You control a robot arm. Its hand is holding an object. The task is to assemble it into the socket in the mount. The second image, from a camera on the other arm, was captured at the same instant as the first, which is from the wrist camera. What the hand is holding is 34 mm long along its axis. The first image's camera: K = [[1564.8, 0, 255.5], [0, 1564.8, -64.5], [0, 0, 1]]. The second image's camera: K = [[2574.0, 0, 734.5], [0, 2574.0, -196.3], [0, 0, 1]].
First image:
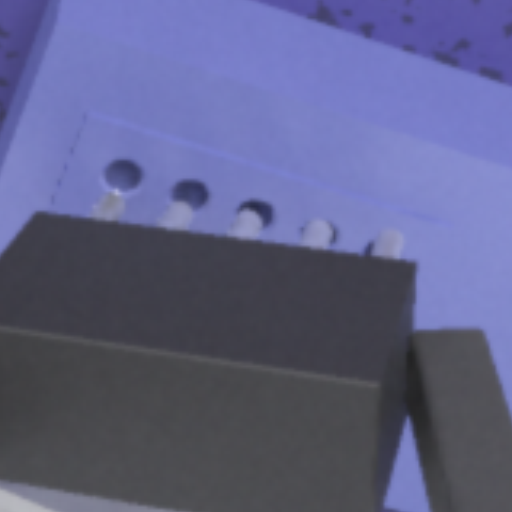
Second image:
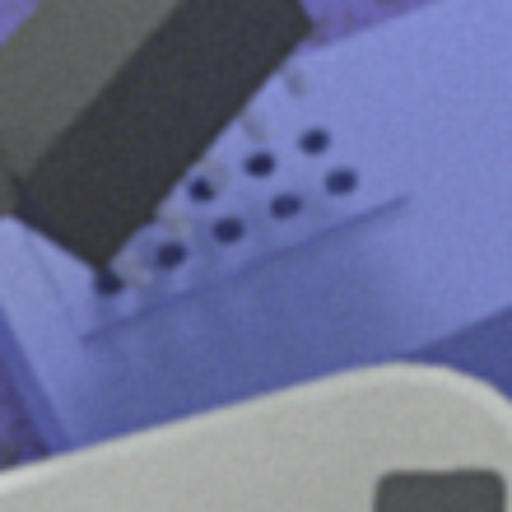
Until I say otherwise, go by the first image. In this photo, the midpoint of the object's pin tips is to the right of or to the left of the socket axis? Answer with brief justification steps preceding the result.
Leading end at (247, 254), socket at (241, 245)
Gap along the axis ≈ 5.4 mm
Pushed straight in, it lands at (246, 226)
Its miss has a component of 5.6 px to the right
Scale that way ≈ 8.62 px/mm
Offset = 5.6 / 8.62 = 0.6 mm
Answer: right
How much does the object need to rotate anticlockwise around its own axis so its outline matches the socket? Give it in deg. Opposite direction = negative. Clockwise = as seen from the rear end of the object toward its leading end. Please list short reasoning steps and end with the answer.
Across its leading end, its midline runs from (100, 234) to (402, 275)
Matched to the socket, that would run from (109, 186) to (389, 324)
So it's rolled about 21° anticlockwise
Answer: -21
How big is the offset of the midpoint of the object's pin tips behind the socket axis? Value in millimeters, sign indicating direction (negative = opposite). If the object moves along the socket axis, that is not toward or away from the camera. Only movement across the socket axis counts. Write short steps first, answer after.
The first image: leading end at (247, 254), socket at (241, 245)
The second image: leading end at (200, 168), socket at (215, 208)
Let g be the gap along the axis, d the offset away from the first image's camera, and s the offset to the right in the first image
s ≈ 0.7 mm
In the first image it looks 1.1 mm out along the axis: 0.58 g + 0.81 d = 1.1
In the second image it looks 5.3 mm out along the axis: 0.64 g - 0.59 d + 0.49 s = 5.3
Solving: g = 5.4 mm, d = -2.5 mm
Answer: -2.5
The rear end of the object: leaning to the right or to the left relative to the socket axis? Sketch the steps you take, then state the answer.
Leading end at (247, 254)
30 mm back along its center line: (170, 404)
If it were straight, that would be at (256, 443)
The difference has a component of 83.9 px to the left
At about 10.54 px/mm, that's 83.9 / 10.54 = 8.0 mm
Its rear end leans asin(8.0 / 30) = 15° that way, so its leading end points to the right
Answer: left
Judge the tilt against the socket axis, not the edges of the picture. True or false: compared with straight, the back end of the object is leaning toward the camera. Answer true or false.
true
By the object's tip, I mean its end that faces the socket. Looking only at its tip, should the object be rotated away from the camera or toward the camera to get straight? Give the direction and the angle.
Toward the camera, 8°
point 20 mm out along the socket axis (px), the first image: (246, 358)
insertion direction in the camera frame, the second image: [-0.04, 0.74, 0.67]
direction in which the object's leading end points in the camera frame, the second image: [0.22, 0.62, 0.75]
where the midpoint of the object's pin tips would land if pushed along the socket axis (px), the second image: (204, 195)
